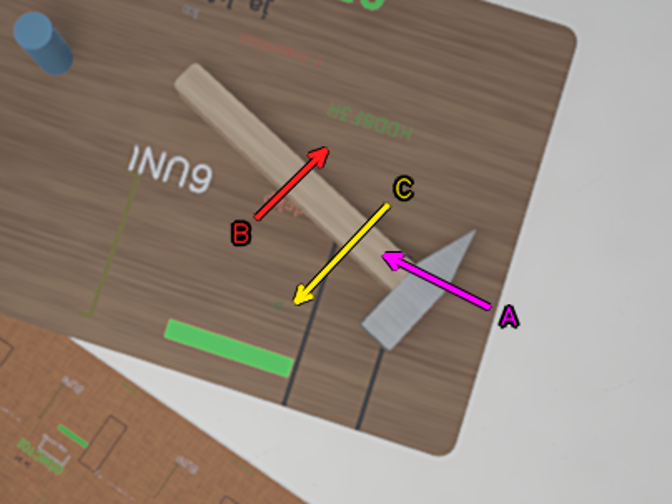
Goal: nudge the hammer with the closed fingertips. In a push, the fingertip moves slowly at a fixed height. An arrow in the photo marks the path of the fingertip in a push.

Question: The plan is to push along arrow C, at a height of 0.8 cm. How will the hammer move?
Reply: It slides, and turns counterclockwise by about 60° (seen from above).
